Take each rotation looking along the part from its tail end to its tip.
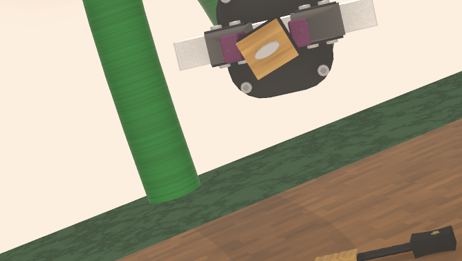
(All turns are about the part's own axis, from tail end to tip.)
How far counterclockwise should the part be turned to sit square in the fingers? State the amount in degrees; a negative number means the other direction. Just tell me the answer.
19
